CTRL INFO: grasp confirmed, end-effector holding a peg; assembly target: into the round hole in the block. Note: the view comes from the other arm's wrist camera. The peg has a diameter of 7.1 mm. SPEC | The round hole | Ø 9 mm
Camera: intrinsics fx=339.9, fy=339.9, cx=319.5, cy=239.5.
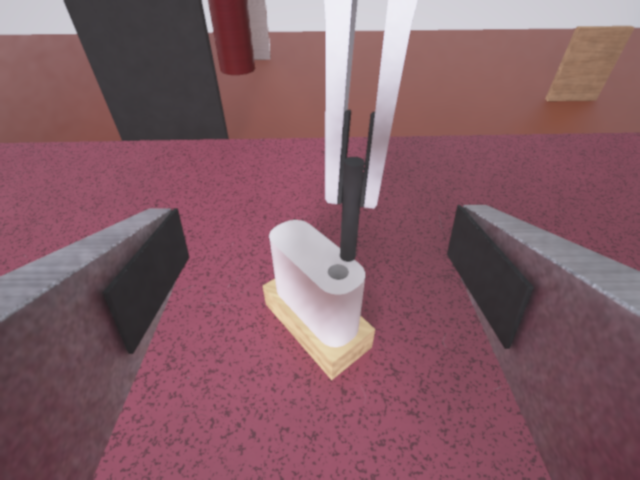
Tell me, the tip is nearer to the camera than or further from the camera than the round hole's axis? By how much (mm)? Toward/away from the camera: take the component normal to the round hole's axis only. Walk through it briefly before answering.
Tip at [347, 256], round hole at [338, 271]
Gap along the axis ≈ 0.1 mm
Pushed straight in, it lands at [347, 256]
Its miss has a component of 16.0 px further from the camera
Scale that way ≈ 1.68 px/mm
Offset = 16.0 / 1.68 = 9.5 mm
So: 9.5 mm further

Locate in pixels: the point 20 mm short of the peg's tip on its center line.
[350, 220]

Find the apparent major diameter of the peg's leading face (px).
16

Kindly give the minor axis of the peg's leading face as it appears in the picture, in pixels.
11

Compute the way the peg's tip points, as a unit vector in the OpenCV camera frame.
[0.00, 0.74, 0.67]
